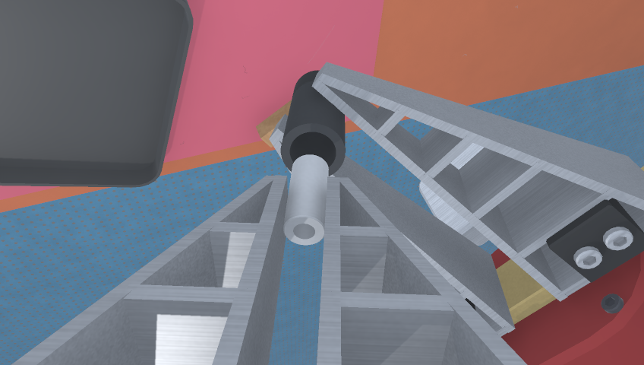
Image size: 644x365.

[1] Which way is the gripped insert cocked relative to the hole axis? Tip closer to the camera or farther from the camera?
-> closer
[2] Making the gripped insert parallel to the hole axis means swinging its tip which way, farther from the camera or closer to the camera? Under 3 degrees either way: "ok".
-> farther
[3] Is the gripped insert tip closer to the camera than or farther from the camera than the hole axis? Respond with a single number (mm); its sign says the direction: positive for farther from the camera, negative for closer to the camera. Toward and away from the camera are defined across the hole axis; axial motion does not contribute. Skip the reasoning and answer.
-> 0
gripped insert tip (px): (310,169)
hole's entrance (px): (312,152)
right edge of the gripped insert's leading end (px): (328,171)
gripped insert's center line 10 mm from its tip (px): (307,200)
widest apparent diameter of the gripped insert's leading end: 36 px
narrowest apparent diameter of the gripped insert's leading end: 28 px
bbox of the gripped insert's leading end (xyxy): [292, 154, 328, 183]
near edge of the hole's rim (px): (315,132)
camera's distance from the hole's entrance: 10.2 cm
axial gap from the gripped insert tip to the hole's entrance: 6 mm
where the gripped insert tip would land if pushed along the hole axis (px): (312,154)
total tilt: 6 degrees
